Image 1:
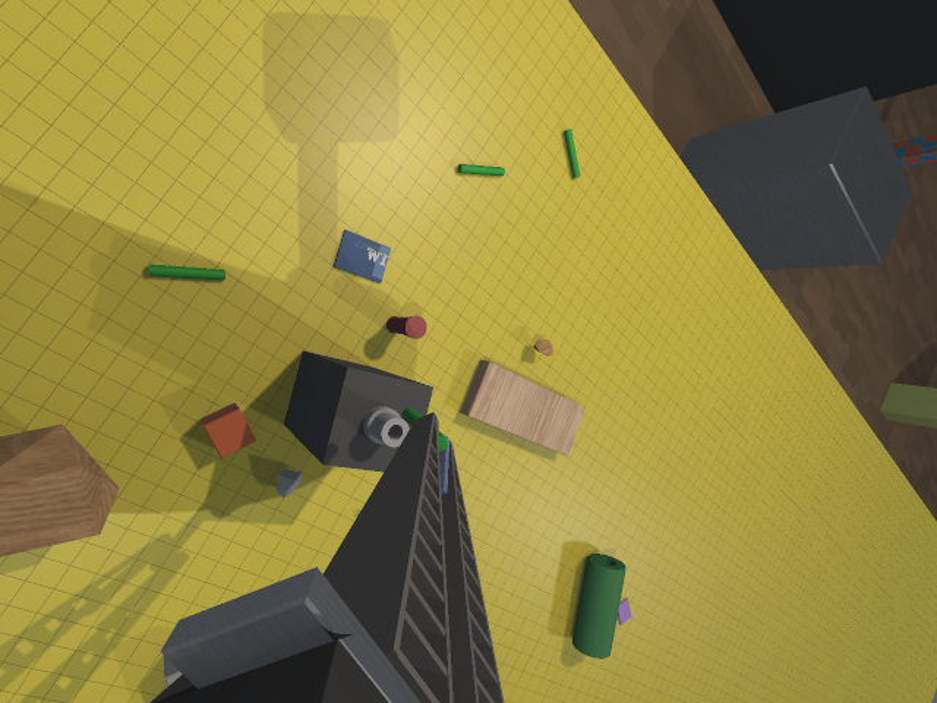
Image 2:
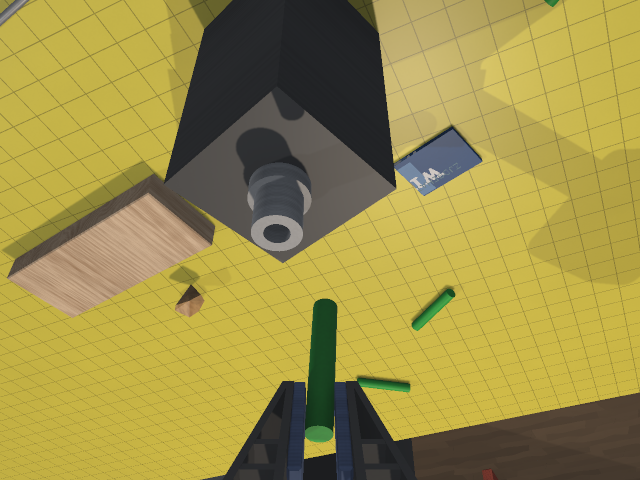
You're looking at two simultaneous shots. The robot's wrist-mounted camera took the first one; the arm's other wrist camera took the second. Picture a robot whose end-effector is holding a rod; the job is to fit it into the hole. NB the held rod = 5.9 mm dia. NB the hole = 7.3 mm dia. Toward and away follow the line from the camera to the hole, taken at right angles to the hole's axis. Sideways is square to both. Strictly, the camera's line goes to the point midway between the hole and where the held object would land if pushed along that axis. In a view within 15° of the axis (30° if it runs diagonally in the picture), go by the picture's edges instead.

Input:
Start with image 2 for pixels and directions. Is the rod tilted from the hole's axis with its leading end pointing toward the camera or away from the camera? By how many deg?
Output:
away, 7 deg
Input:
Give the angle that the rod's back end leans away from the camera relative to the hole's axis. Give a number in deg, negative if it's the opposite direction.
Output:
-7
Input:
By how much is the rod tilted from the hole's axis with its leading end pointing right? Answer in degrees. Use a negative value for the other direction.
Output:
2
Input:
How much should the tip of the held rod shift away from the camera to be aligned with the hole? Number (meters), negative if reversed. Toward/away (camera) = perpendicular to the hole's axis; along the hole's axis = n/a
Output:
-0.0034
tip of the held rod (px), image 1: (408, 414)
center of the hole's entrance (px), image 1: (395, 432)
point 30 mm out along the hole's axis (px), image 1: (424, 448)
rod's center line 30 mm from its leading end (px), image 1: (435, 438)
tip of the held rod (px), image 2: (325, 307)
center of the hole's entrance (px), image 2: (276, 233)
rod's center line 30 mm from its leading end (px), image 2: (320, 410)
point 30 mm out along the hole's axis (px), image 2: (270, 327)
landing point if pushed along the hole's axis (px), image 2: (325, 244)
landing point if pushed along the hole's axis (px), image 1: (389, 405)
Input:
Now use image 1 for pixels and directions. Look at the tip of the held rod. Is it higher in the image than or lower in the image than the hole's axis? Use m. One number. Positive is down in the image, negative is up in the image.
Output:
-0.0096
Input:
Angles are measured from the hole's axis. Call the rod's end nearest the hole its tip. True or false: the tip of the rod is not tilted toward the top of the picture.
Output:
False
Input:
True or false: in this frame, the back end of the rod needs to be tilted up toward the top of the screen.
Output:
True
